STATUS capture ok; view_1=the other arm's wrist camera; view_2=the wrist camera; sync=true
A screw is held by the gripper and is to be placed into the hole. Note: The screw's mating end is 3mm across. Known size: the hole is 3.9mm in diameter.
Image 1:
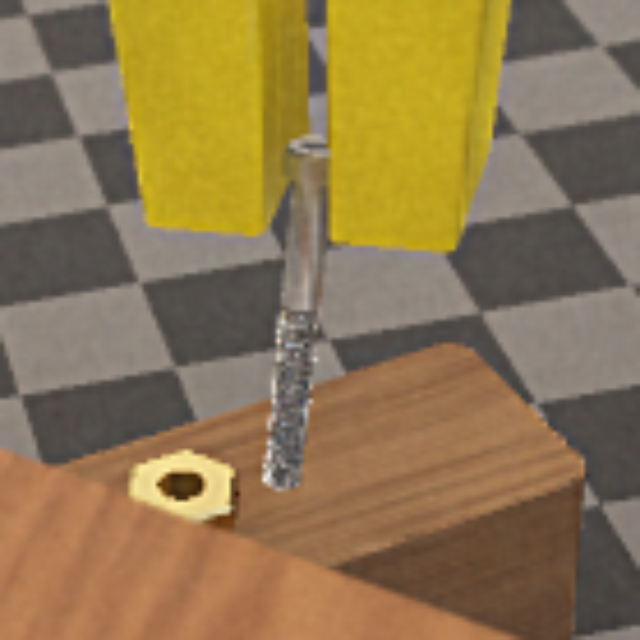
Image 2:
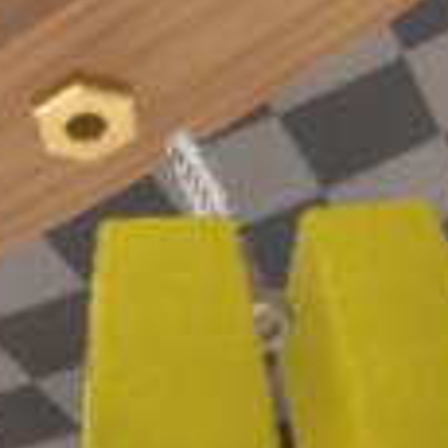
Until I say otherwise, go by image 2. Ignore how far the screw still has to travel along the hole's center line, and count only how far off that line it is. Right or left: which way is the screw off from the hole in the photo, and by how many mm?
Right, 8.0 mm

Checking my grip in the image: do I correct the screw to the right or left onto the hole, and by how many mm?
Left, 8.0 mm

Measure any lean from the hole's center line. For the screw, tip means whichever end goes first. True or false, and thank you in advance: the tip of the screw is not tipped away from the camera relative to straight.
False

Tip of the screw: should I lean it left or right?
Right.

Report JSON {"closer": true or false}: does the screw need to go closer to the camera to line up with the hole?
{"closer": true}
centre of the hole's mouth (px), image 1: [181, 484]
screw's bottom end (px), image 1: [282, 482]
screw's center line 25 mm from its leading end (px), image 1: [314, 172]
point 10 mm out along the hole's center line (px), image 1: [176, 382]
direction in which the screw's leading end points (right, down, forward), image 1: [-0.03, 0.90, 0.44]
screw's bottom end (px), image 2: [183, 144]
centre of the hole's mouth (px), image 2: [86, 127]
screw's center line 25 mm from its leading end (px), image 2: [256, 314]
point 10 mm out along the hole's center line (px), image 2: [95, 209]
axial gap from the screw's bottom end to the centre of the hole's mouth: 2.1 mm
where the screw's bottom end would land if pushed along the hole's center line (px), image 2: [180, 127]
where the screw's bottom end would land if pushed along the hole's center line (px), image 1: [282, 503]
